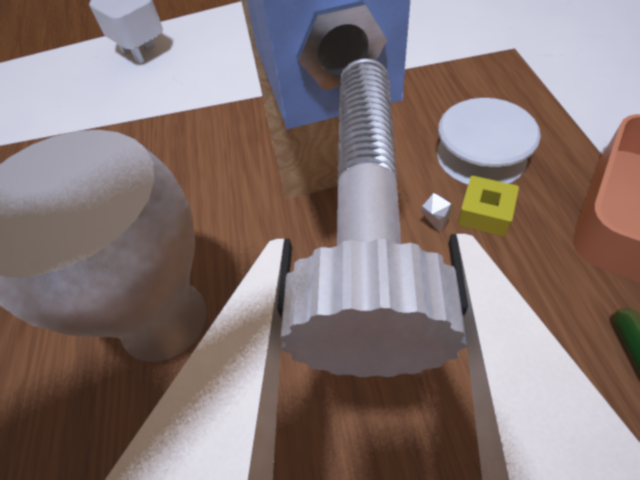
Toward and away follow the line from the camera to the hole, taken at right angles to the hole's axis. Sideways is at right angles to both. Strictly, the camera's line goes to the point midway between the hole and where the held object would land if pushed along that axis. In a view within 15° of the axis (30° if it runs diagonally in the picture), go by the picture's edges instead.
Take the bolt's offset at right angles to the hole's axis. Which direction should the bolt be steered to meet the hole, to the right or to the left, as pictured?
It should be steered to the left.
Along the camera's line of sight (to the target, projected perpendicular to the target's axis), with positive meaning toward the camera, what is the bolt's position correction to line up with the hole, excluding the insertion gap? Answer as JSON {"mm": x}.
{"mm": 10.8}
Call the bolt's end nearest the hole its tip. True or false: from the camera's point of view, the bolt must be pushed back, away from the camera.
False
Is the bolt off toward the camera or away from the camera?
away from the camera
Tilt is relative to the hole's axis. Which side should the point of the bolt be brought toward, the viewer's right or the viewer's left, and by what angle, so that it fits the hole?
The viewer's left, 17°
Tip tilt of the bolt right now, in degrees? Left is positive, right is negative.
-17°
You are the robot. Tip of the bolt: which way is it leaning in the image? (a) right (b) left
a
